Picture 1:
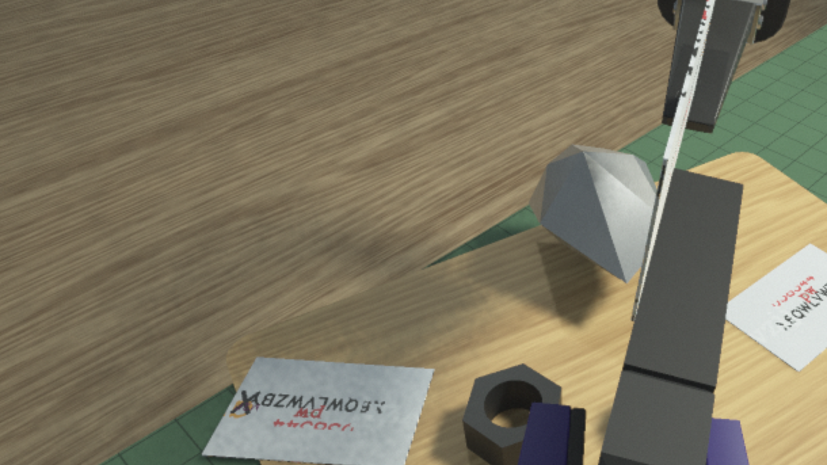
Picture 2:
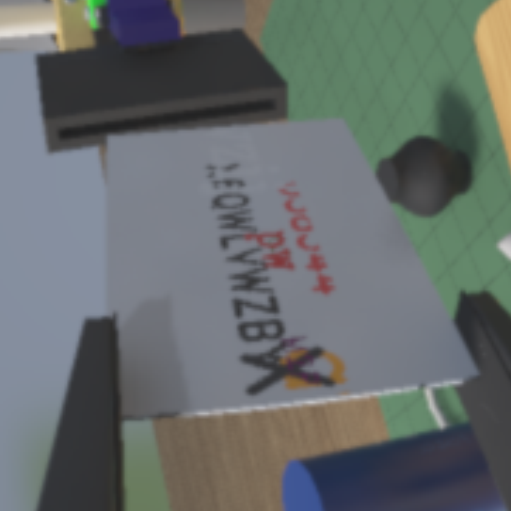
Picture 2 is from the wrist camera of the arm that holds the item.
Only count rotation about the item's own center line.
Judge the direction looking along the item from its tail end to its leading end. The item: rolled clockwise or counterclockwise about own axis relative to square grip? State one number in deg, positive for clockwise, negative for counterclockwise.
-3
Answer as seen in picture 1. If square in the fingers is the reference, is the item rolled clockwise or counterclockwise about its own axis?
Clockwise
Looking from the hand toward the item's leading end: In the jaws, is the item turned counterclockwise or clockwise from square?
Counterclockwise
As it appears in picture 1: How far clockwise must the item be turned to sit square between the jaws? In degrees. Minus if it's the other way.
-3
